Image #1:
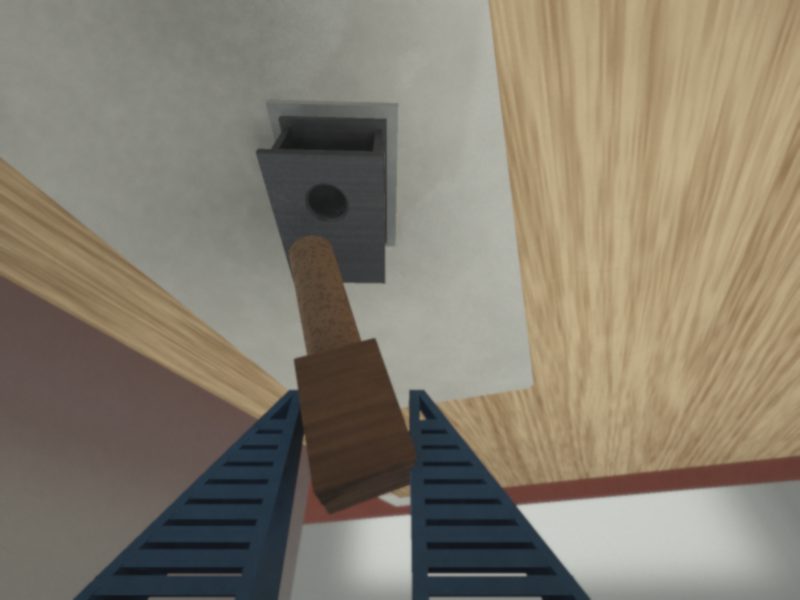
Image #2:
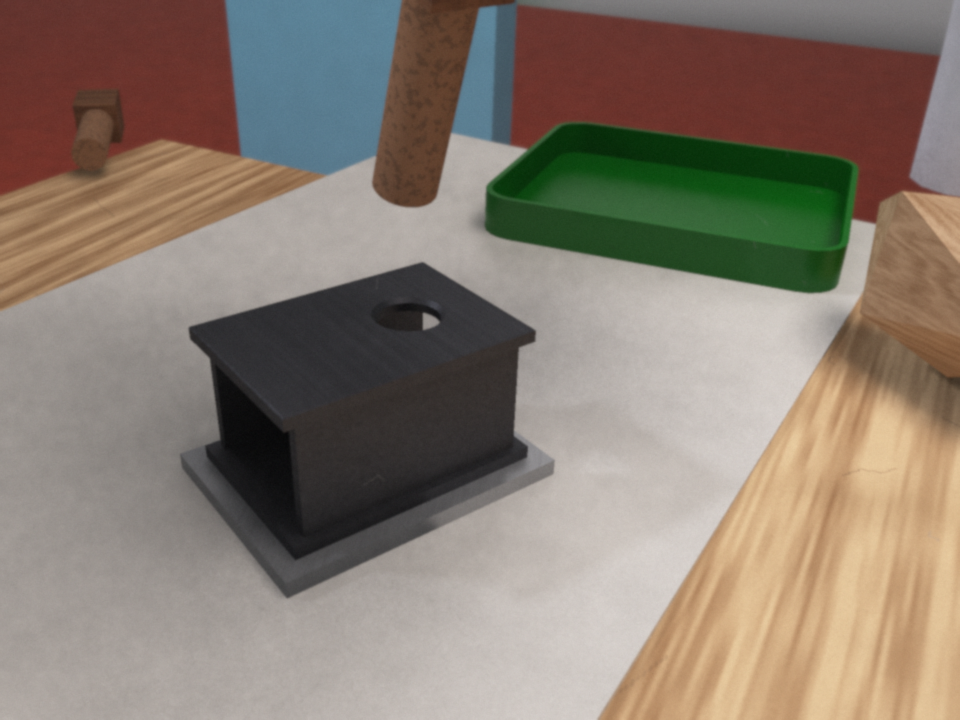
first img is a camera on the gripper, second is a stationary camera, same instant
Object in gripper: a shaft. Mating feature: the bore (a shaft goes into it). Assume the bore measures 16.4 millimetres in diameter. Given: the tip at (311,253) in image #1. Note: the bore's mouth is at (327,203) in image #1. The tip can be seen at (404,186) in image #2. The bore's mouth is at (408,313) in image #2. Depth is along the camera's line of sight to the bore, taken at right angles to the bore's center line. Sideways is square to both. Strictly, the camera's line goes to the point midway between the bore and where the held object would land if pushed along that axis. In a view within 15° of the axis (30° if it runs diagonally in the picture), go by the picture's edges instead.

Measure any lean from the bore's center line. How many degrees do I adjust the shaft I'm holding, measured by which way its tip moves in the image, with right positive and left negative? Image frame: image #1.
18°
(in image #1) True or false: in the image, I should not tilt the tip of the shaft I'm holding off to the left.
True
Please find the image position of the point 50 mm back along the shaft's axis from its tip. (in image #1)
(340,369)
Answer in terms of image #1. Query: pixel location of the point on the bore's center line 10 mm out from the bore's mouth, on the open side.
(323,217)
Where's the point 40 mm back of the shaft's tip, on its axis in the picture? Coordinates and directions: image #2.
(435,28)
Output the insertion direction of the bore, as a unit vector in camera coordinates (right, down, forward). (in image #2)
[-0.03, 0.86, 0.50]
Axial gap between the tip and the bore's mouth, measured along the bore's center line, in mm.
33.1 mm
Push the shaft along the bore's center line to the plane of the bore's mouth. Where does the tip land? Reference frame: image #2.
(406,312)
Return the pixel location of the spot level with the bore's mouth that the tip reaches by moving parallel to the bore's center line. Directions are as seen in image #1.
(325,204)
